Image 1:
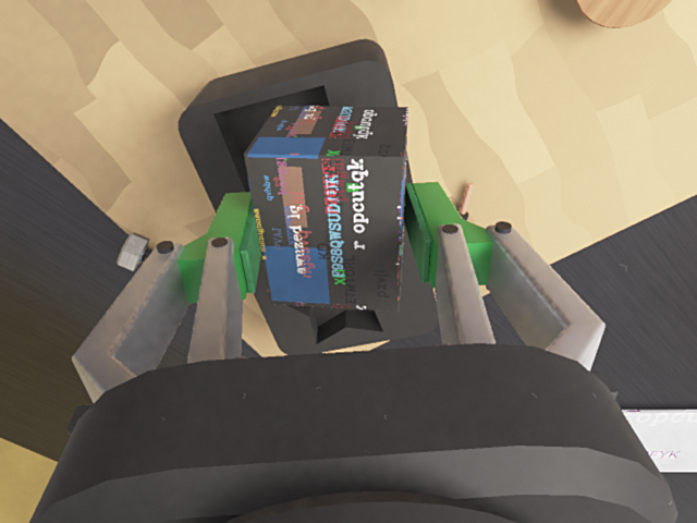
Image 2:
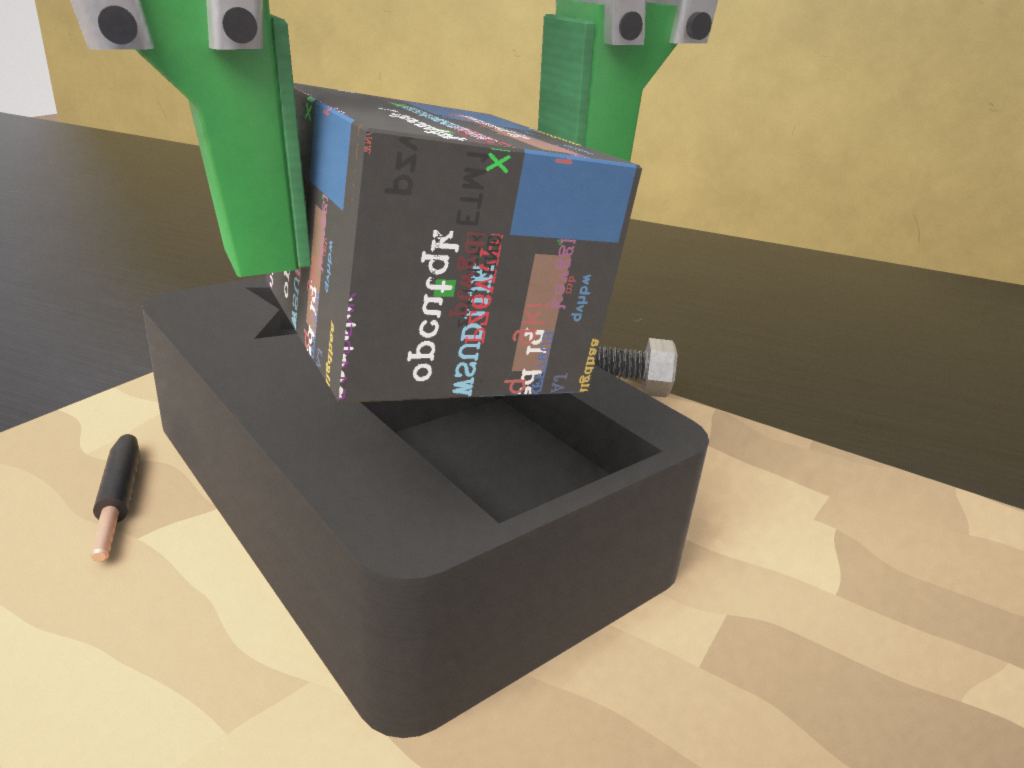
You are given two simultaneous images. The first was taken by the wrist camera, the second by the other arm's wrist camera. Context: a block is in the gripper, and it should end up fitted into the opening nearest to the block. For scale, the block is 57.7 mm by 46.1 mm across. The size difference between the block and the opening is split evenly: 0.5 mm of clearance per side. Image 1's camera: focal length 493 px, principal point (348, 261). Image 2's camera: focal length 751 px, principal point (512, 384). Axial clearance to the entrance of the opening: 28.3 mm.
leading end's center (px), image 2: (414, 333)
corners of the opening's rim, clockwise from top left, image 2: (351, 394), (503, 352), (662, 451), (498, 523)
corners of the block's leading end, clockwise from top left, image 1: (277, 105), (408, 106), (403, 245), (294, 240)
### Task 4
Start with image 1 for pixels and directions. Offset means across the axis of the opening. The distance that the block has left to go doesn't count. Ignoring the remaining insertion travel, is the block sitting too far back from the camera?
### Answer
No.
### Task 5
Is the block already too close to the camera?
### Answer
Yes
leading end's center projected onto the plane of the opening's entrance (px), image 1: (345, 151)
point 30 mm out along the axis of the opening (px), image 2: (511, 303)
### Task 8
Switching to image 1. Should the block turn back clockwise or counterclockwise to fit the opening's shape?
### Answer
counterclockwise
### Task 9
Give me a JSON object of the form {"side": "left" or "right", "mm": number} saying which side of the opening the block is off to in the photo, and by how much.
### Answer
{"side": "right", "mm": 23}
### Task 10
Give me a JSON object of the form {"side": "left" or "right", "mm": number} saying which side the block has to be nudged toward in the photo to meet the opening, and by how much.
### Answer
{"side": "left", "mm": 23}
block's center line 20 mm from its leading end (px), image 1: (337, 207)
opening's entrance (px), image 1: (290, 165)
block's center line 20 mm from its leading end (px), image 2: (428, 234)
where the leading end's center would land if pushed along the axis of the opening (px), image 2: (412, 453)
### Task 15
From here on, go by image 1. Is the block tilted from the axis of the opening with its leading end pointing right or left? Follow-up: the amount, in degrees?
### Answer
7 degrees right
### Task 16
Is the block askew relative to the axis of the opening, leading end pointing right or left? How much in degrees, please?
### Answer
7 degrees right
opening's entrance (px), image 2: (501, 421)
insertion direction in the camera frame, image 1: [-0.01, -0.57, 0.82]
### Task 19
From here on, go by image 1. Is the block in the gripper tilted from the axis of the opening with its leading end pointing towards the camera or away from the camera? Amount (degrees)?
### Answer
3 degrees towards
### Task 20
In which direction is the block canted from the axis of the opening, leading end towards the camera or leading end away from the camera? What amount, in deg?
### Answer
3 degrees towards
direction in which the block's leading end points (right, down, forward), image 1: [0.13, -0.60, 0.79]
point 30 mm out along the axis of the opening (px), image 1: (283, 197)
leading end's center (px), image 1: (345, 180)
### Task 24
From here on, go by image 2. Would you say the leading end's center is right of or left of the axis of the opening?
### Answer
left
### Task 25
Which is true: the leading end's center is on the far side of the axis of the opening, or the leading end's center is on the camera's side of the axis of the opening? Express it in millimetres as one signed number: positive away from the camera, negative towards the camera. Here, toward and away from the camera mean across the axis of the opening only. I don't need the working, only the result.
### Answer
-15
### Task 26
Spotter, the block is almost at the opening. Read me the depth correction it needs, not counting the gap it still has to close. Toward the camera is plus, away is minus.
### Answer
-15 mm
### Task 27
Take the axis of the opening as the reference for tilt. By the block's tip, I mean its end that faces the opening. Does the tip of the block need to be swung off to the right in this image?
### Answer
Yes.
